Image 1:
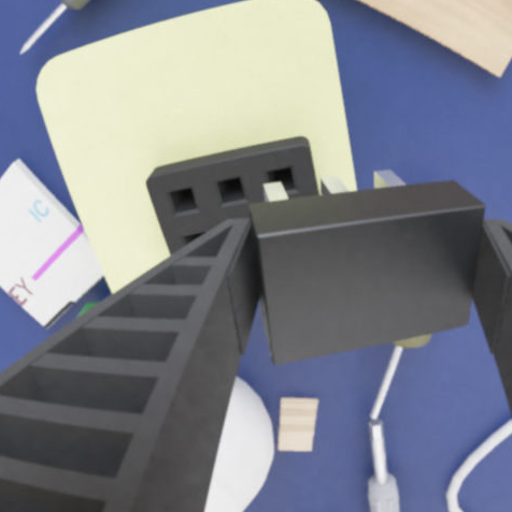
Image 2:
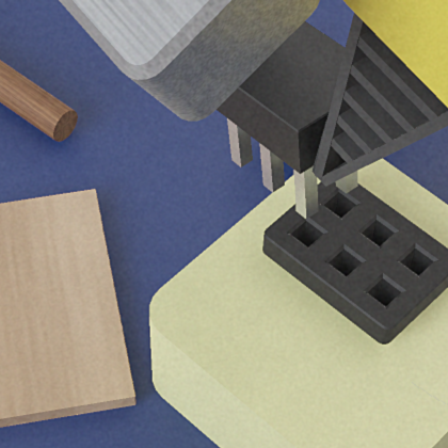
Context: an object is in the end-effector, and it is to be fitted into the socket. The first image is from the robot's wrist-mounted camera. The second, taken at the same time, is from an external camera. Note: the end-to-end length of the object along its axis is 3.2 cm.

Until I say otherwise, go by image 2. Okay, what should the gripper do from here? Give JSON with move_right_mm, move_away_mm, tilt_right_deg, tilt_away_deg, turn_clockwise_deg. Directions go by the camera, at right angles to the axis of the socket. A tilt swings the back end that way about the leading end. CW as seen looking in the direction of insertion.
{"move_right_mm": 18.8, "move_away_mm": -11.3, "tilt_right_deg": 8, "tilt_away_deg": -7, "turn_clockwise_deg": -8}
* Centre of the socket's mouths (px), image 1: (237, 214)
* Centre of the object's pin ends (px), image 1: (329, 209)
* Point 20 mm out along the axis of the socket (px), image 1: (227, 256)
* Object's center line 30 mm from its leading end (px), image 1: (374, 282)
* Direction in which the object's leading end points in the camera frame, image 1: [-0.29, -0.49, 0.82]
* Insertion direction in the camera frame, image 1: [-0.11, -0.51, 0.85]
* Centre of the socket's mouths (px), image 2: (362, 246)
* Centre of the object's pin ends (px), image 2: (293, 172)
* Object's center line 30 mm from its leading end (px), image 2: (287, 70)
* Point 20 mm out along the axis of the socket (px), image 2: (373, 193)
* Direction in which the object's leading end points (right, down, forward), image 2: [0.13, 0.60, 0.79]
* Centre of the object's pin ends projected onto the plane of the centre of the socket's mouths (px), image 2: (290, 196)
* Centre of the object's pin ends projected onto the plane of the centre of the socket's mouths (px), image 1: (326, 193)
